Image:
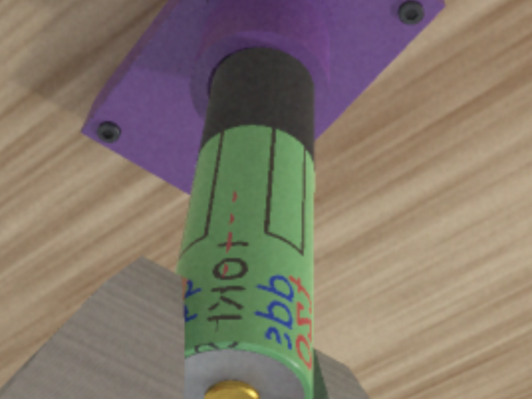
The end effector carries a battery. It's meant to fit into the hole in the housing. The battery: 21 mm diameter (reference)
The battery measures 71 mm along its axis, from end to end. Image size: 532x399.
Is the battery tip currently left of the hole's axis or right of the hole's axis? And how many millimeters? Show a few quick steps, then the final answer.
Leading end at (263, 89), hole at (259, 92)
Gap along the axis ≈ 1.3 mm
Pushed straight in, it lands at (263, 86)
Its miss has a component of 3.6 px right
Scale that way ≈ 4.86 px/mm
Offset = 3.6 / 4.86 = 0.7 mm
So: 0.7 mm right
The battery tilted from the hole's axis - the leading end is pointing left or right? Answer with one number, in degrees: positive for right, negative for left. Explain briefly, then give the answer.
Leading end at (263, 89)
50 mm back along its center line: (244, 278)
If it were straight, that would be at (238, 271)
The difference has a component of 6.5 px right
At about 6.61 px/mm, that's 6.5 / 6.61 = 1.0 mm
Its back end leans asin(1.0 / 50) = 1° that way, so its leading end points left
So: -1
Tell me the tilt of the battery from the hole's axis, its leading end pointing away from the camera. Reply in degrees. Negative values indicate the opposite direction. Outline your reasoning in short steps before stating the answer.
If it were straight, the battery would be seen about 34° from end-on
It's seen about 35° from end-on
Its back end leans 35 - 34 = 1° away from the camera, so its leading end points towards the camera
So: -1
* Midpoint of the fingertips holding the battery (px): (239, 317)
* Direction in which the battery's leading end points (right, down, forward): [0.01, -0.54, 0.84]
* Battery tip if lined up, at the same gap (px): (258, 95)
